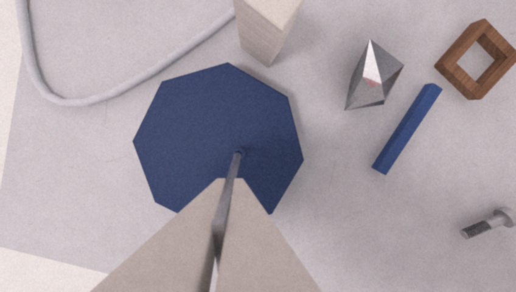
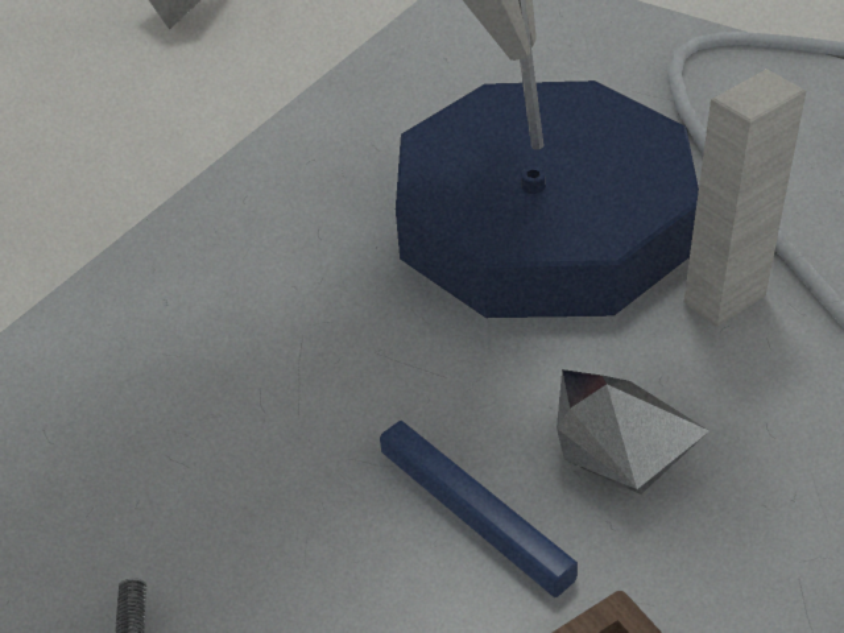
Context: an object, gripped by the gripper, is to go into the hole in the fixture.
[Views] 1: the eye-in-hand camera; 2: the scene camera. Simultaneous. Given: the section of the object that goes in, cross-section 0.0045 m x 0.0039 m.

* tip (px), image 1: (237, 155)
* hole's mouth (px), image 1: (238, 154)
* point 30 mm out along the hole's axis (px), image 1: (235, 165)
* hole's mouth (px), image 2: (533, 173)
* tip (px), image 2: (537, 147)
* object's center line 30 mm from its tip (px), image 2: (527, 70)
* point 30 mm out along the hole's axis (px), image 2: (534, 102)
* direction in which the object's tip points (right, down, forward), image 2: [0.17, 0.74, 0.65]
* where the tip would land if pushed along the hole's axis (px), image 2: (537, 174)
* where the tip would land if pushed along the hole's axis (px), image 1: (238, 152)
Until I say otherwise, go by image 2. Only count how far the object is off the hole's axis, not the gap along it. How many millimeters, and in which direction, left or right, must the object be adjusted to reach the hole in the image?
1.4 mm, left
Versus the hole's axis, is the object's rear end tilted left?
yes
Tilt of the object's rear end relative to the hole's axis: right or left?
left
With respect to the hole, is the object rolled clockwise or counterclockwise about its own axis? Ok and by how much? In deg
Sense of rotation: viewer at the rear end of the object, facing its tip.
Unclear from this view: somewhere between 5 degrees counterclockwise and 39 degrees counterclockwise. A closer look or another angle would help.
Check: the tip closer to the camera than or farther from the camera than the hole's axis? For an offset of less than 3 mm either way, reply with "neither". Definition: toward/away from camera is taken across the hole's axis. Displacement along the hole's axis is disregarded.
neither
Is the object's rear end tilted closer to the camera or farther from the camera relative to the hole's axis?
farther
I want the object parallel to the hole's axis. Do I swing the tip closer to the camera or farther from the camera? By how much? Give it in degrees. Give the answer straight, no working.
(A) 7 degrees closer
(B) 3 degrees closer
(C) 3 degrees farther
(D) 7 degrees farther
C
